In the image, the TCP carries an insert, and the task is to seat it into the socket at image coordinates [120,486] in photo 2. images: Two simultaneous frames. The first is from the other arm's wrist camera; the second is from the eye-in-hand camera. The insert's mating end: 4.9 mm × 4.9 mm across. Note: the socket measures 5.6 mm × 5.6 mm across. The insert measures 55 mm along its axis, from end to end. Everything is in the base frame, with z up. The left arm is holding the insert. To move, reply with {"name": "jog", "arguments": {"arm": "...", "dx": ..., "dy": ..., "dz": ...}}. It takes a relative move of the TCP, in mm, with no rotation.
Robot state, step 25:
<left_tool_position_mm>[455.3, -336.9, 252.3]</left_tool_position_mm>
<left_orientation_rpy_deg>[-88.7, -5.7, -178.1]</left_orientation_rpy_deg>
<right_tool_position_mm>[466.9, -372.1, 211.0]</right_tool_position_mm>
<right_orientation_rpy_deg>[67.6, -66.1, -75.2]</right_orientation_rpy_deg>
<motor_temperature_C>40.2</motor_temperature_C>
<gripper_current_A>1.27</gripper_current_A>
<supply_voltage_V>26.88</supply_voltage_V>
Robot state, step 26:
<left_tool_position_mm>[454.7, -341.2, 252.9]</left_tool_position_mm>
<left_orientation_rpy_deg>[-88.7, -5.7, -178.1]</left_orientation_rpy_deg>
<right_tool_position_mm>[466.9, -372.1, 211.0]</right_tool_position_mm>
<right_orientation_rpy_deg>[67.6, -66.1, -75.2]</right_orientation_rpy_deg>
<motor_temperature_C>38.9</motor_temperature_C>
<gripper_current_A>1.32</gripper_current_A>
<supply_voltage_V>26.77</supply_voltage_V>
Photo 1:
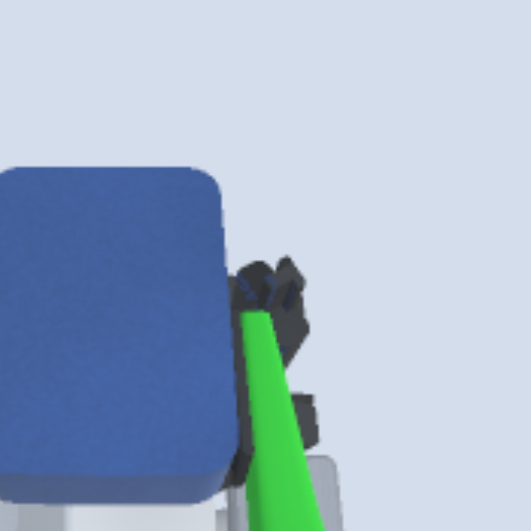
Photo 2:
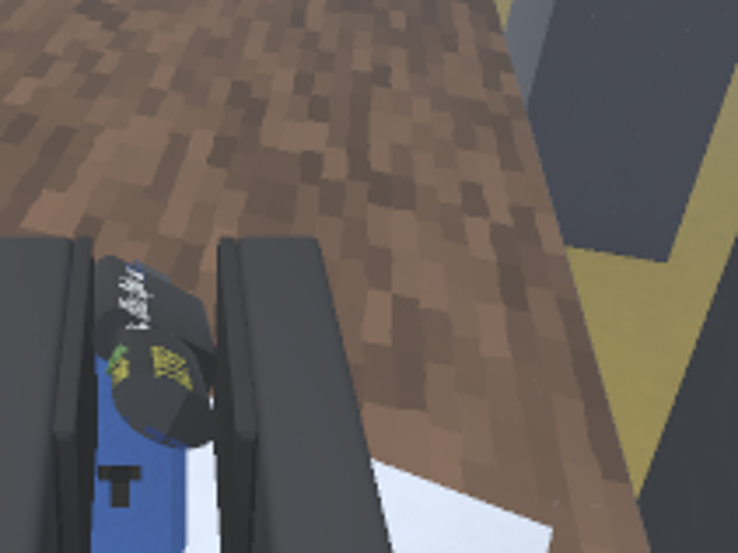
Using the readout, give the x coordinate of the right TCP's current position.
466.9 mm
